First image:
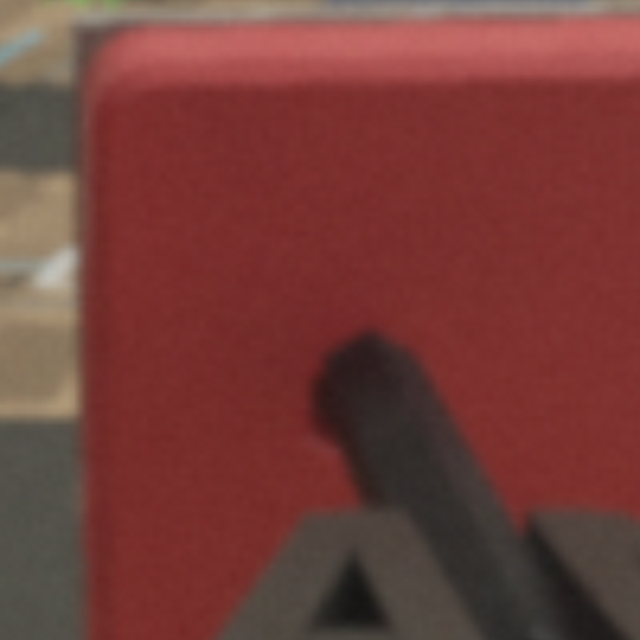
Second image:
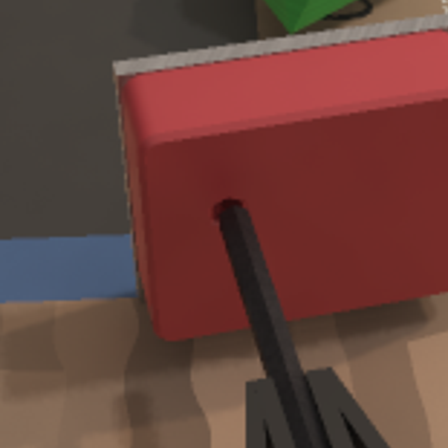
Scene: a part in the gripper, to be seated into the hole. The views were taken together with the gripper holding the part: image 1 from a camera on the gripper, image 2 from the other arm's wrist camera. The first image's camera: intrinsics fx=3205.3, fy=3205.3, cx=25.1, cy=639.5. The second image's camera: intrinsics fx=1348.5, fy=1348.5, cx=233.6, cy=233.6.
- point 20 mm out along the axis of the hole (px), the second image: [253, 289]
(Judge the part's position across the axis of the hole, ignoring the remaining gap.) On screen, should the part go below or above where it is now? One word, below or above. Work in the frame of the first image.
below
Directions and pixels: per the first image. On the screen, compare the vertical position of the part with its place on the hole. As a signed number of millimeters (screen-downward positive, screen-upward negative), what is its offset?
-2.4 mm
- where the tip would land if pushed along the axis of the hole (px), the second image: [228, 203]
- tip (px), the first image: [368, 379]
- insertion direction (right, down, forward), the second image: [-0.21, -0.66, 0.72]
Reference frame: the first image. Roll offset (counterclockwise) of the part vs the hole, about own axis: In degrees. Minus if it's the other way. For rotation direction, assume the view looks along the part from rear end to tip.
-1
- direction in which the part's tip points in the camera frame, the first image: [0.00, -0.29, 0.96]
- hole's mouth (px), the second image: [228, 213]
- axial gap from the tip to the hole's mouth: 3.7 mm
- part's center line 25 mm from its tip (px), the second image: [265, 315]
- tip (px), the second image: [233, 216]
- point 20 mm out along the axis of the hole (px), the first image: [398, 490]
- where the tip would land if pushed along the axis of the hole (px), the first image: [361, 366]
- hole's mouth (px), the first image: [360, 407]
